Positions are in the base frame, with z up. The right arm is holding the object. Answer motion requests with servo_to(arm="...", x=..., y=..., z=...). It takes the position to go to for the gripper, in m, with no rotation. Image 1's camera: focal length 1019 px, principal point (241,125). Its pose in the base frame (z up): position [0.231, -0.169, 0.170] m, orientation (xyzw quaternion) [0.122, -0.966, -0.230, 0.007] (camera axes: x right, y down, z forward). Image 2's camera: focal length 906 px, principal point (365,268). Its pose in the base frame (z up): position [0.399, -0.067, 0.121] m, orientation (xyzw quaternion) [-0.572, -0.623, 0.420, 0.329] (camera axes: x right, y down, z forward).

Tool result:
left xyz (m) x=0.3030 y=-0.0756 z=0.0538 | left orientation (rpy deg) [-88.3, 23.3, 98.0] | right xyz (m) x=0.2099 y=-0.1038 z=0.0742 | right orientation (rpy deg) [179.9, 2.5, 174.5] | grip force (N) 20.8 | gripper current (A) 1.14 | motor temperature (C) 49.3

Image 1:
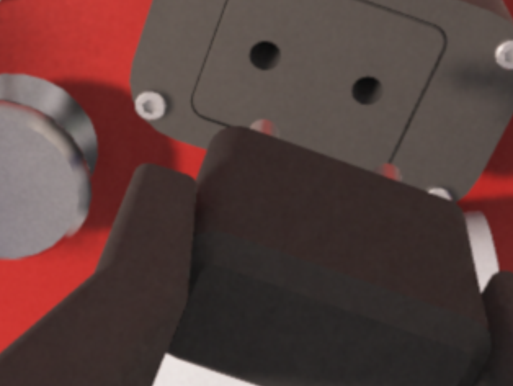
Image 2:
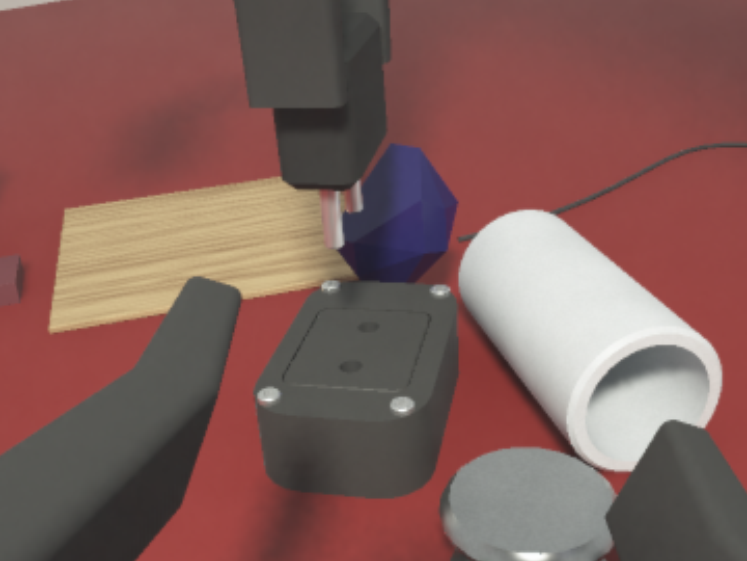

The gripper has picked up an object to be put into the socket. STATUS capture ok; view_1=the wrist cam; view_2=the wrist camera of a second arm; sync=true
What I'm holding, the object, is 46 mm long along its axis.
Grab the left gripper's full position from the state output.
x=0.3030 y=-0.0756 z=0.0538
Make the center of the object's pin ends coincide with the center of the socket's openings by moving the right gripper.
servo_to(arm="right", x=0.2101, y=-0.1025, z=0.0423)
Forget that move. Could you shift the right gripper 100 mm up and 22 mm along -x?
servo_to(arm="right", x=0.1879, y=-0.1038, z=0.1742)
